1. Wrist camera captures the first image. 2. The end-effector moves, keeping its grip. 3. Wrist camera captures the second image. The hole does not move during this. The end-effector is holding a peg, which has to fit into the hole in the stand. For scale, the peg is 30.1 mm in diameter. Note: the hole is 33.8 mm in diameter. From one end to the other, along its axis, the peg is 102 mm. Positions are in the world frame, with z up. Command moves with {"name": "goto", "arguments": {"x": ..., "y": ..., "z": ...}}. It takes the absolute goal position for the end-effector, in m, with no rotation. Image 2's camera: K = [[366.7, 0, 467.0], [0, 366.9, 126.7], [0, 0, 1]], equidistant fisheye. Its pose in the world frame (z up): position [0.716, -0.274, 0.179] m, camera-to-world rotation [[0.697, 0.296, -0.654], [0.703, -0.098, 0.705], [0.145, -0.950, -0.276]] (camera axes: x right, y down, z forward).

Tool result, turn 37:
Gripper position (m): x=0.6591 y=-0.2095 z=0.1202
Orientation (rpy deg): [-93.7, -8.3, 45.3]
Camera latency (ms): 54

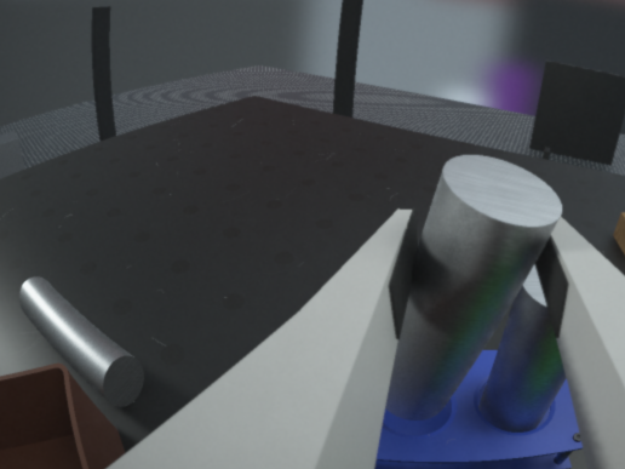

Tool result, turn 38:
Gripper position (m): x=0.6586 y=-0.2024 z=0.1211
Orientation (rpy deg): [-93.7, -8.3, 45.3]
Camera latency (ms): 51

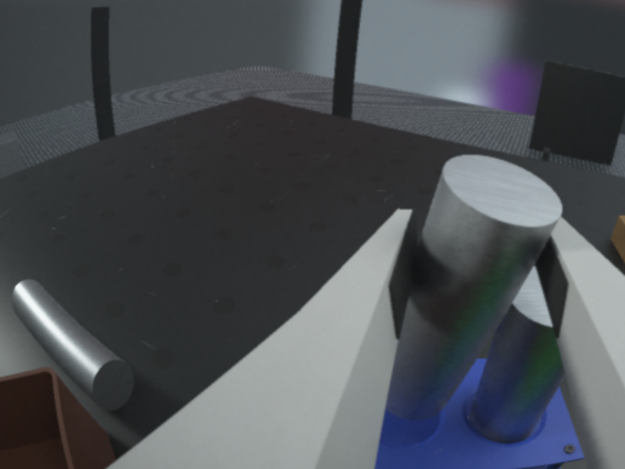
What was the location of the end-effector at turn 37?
x=0.6591 y=-0.2095 z=0.1202
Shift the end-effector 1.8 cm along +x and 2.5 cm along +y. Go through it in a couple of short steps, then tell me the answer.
Now at x=0.6586 y=-0.2024 z=0.1211
Move by x=0.0180 y=0.0250 z=0.0000
x: 0.6586 + 0.0180 = 0.6766
y: -0.2024 + 0.0250 = -0.1774
z: 0.1211 + 0.0000 = 0.1211
Answer: {"name": "goto", "arguments": {"x": 0.6766, "y": -0.1774, "z": 0.1211}}
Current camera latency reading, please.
51 ms
